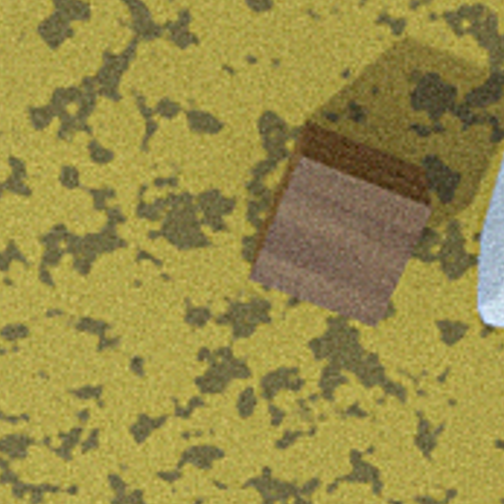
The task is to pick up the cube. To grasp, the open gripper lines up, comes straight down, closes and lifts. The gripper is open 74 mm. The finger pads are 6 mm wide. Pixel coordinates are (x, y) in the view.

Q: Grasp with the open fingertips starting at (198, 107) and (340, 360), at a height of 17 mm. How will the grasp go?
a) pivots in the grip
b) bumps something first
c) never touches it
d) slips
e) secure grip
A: d
